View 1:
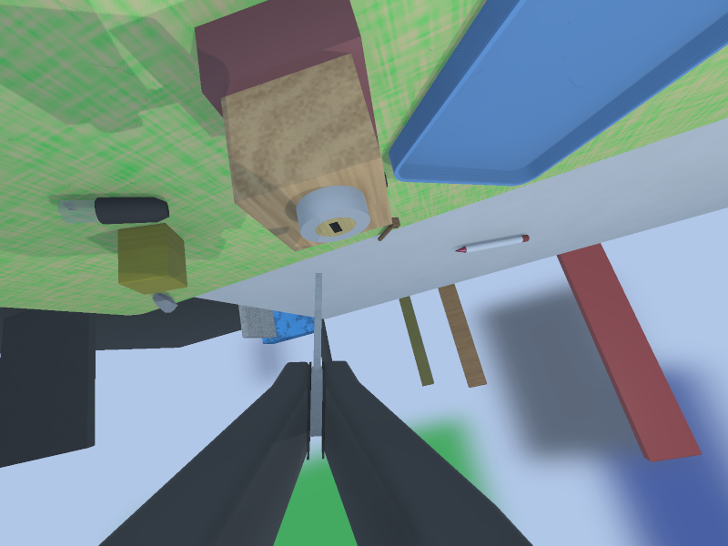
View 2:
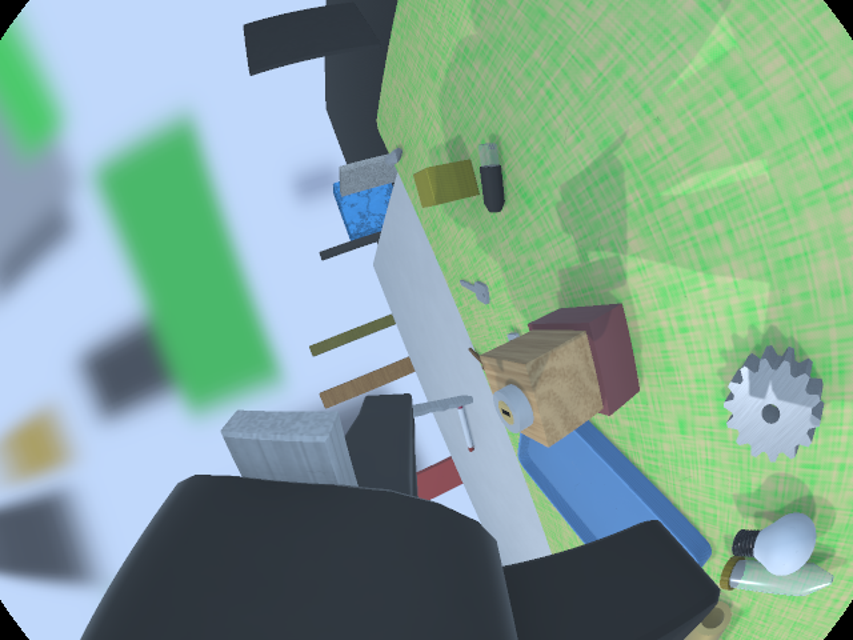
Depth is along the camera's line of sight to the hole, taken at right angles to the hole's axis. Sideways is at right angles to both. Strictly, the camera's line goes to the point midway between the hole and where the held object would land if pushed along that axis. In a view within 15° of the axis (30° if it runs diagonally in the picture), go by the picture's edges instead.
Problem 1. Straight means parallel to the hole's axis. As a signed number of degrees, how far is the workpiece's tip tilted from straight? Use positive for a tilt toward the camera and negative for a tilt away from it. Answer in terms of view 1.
+6°
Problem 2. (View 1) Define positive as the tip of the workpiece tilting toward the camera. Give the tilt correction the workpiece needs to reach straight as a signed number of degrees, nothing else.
-6
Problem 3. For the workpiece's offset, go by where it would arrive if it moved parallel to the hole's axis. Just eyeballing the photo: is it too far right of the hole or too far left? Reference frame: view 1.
It's too far left.
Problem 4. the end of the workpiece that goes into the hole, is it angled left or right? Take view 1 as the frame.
right
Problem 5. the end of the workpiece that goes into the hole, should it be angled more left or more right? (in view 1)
left
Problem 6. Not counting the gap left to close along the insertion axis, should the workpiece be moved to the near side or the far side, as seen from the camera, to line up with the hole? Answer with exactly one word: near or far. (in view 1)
near
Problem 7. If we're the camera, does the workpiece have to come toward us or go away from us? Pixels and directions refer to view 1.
toward us
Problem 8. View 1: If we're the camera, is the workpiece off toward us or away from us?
away from us
